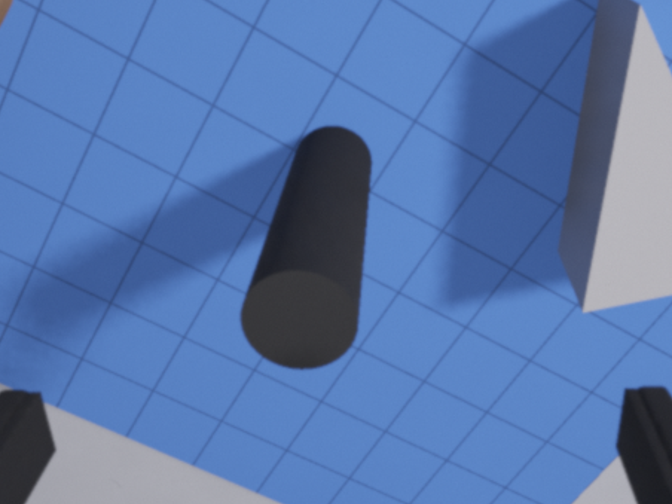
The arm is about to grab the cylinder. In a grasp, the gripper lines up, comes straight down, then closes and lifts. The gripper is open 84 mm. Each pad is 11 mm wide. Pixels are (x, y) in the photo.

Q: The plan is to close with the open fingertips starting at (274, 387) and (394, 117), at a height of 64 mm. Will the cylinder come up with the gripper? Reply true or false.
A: true
